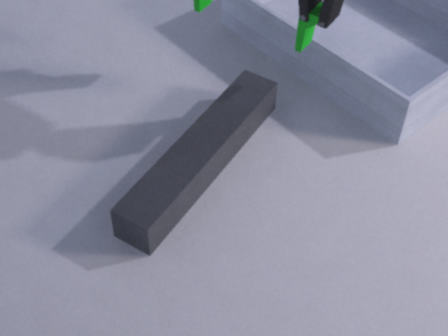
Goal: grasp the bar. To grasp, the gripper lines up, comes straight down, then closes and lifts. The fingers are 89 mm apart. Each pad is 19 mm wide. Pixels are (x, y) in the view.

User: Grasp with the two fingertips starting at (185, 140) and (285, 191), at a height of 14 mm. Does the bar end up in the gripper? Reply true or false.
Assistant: true
